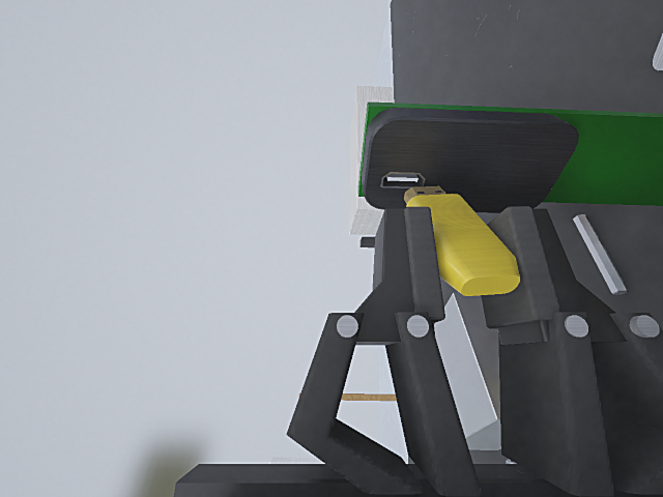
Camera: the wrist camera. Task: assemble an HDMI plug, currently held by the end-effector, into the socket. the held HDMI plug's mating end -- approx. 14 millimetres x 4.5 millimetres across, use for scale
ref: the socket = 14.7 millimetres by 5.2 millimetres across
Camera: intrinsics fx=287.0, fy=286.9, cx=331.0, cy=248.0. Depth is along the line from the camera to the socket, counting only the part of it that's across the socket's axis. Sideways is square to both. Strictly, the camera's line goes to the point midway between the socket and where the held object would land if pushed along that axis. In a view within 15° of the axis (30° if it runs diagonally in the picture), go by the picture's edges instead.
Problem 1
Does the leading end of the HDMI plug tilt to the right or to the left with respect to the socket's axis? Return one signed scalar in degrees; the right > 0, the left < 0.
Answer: -5

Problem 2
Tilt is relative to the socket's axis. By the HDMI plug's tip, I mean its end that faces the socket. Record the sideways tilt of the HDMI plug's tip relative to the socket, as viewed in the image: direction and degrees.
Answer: Left, 5°

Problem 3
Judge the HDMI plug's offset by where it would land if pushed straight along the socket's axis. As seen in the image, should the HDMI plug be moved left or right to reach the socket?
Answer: Left

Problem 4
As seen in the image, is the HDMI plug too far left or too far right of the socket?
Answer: Too far right

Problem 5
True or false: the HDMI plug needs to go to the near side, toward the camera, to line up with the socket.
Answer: True

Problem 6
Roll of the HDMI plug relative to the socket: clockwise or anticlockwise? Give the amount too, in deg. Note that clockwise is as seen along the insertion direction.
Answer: 2 deg anticlockwise

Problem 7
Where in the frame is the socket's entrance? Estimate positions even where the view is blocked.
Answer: (403, 180)

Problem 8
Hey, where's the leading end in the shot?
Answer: (424, 192)

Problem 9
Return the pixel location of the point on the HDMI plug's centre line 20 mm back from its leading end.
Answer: (446, 224)

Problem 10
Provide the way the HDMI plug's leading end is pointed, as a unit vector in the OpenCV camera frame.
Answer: [-0.09, -0.63, 0.77]

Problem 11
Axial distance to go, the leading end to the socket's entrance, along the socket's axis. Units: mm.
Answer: 7.1 mm

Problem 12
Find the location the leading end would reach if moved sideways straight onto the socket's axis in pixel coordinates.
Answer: (407, 189)

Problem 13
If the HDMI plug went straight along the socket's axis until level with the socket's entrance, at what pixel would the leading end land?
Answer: (419, 182)
